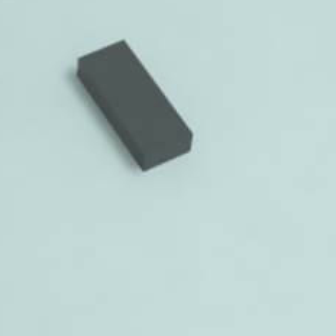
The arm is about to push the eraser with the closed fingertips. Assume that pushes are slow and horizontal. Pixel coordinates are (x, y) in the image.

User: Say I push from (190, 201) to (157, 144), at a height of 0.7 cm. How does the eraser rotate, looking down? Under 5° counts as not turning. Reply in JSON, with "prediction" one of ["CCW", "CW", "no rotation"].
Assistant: {"prediction": "no rotation"}
